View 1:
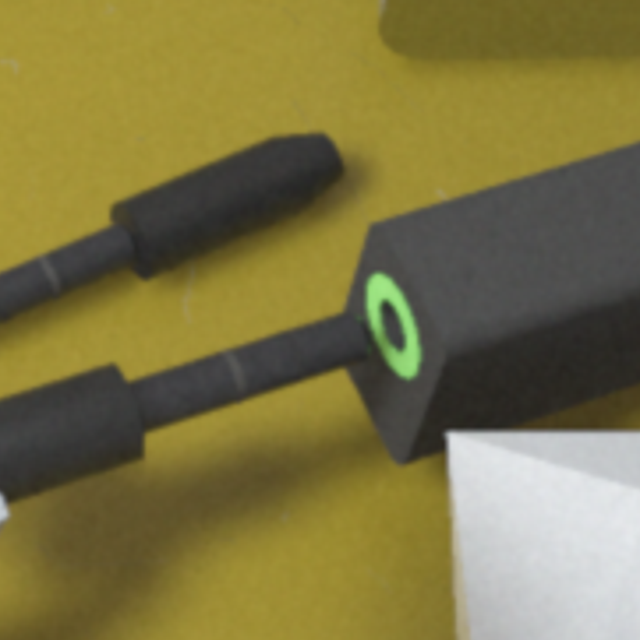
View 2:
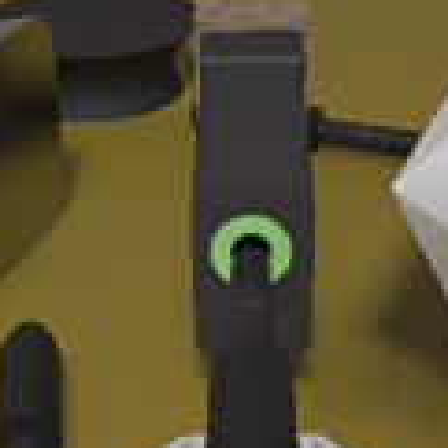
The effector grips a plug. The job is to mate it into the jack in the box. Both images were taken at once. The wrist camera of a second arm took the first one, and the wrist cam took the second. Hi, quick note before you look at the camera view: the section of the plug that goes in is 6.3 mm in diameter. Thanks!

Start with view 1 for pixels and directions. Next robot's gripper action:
It's lined up and straight, so push it straight in.
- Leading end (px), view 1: (362, 333)
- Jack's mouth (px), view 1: (392, 325)
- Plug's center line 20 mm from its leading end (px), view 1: (206, 384)
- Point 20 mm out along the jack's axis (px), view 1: (238, 375)
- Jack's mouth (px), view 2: (251, 252)
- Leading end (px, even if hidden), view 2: (250, 263)
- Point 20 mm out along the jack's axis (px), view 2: (251, 317)
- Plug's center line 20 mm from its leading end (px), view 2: (251, 331)
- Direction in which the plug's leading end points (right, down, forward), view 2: [0.01, -0.57, 0.82]
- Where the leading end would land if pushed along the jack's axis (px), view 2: (250, 251)
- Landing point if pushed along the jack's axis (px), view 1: (392, 324)
